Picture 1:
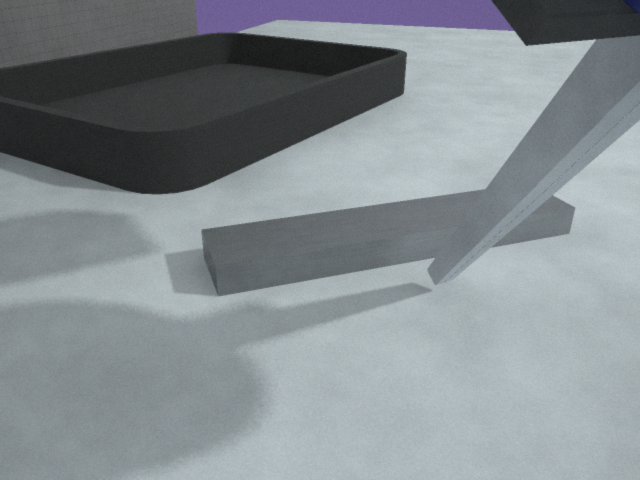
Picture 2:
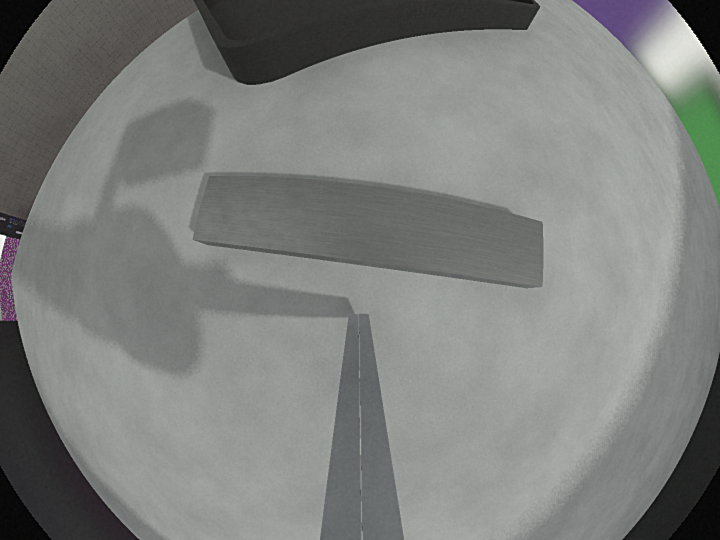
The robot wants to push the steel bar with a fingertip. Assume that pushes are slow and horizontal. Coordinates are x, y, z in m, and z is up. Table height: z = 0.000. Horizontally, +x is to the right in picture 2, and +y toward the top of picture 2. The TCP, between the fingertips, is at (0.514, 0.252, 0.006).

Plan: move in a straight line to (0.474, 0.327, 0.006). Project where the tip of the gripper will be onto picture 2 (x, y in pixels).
(273, 156)

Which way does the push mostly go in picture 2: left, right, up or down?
up

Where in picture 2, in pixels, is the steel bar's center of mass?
(374, 227)

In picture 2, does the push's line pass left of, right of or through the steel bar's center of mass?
Left of it

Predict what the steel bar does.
It slides, and turns clockwise by about 25° (seen from above).

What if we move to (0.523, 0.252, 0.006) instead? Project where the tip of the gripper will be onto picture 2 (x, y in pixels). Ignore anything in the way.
(379, 318)
